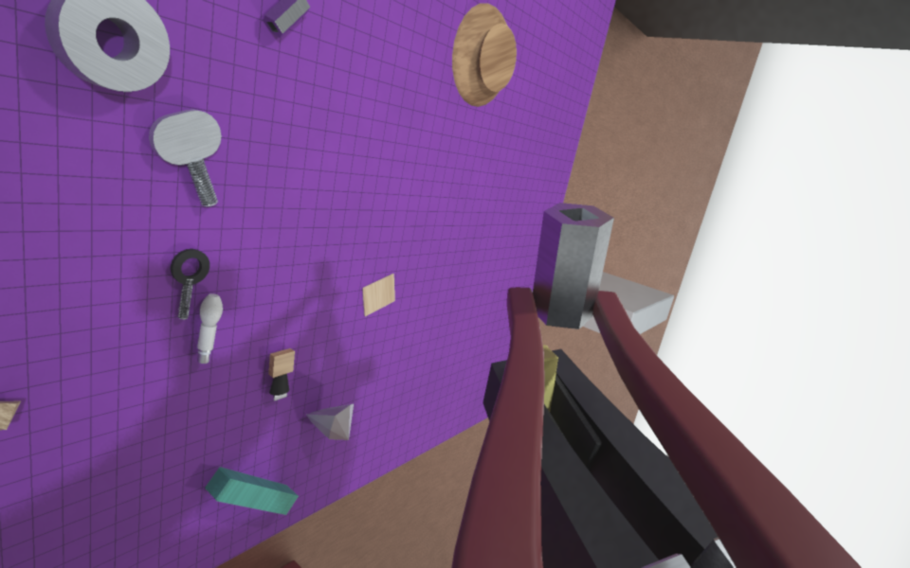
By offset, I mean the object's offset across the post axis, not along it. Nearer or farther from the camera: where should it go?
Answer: nearer

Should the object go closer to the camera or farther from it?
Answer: Closer

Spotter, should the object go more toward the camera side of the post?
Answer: Yes

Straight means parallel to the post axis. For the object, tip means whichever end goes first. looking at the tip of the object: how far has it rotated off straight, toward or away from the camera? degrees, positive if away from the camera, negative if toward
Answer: +1.9°

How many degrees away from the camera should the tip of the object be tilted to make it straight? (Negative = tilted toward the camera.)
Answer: -1.9°

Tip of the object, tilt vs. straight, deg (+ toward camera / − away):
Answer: -1.9°

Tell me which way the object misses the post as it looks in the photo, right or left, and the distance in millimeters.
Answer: Right, 3.4 millimeters

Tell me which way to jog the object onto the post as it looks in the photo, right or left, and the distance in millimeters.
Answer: Left, 3.4 millimeters

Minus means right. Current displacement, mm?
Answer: -3.4 mm
